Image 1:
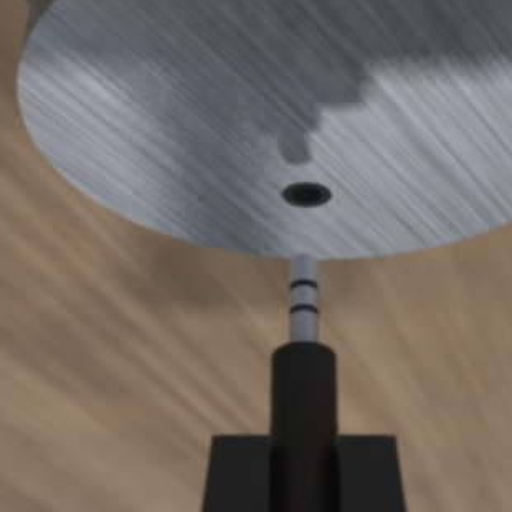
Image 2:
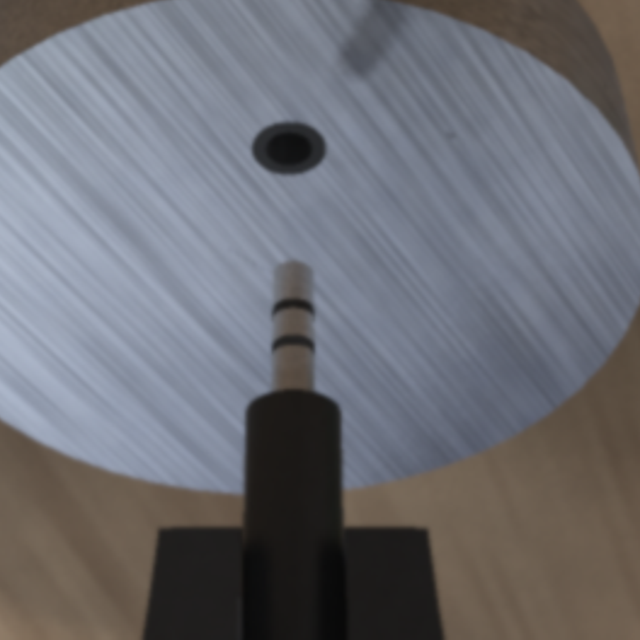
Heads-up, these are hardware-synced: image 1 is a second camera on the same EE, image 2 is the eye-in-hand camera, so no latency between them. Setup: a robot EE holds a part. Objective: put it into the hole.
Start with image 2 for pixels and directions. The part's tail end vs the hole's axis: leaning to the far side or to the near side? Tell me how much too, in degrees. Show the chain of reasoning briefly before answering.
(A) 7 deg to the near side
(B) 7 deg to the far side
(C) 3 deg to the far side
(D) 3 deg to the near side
If it were straight, the part would be seen about 49° from end-on
It's seen about 56° from end-on
Its tail end leans 56 - 49 = 7° to the far side, so its tip points to the near side
=> B
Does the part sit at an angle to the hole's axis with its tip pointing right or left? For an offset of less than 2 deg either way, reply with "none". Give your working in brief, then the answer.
Tip at (293, 268)
30 mm back along its center line: (293, 606)
If it were straight, that would be at (298, 581)
The difference has a component of 5.6 px left
At about 13.77 px/mm, that's 5.6 / 13.77 = 0.4 mm
Its tail end leans asin(0.4 / 30) = 1° that way, so its tip points right
=> none
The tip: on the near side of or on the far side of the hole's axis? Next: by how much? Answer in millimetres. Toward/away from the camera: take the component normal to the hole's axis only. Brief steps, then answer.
Image 2: tip at (293, 268), hole at (289, 148)
Image 1: tip at (303, 258), hole at (306, 194)
Let g be the gap along the axis, d the offset away from image 2's camera, and s the offset to the right in image 2
s ≈ 0.2 mm
In image 2 it looks 10.2 mm out along the axis: 0.7 g + 0.71 d = 10.2
In image 1 it looks 7.9 mm out along the axis: 0.86 g - 0.51 d + 0.01 s = 7.9
Solving: g = 11.2 mm, d = 3.4 mm
=> far side, 3.4 mm
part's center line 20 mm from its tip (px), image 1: (303, 404)
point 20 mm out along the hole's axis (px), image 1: (304, 335)
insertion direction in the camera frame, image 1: [0.01, -0.83, 0.56]
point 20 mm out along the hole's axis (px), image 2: (291, 324)
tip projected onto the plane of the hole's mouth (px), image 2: (291, 175)
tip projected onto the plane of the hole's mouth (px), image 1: (304, 181)
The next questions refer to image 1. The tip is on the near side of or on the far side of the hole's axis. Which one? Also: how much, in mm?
near side, 3.3 mm
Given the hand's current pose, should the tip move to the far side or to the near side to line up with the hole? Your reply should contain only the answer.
far side
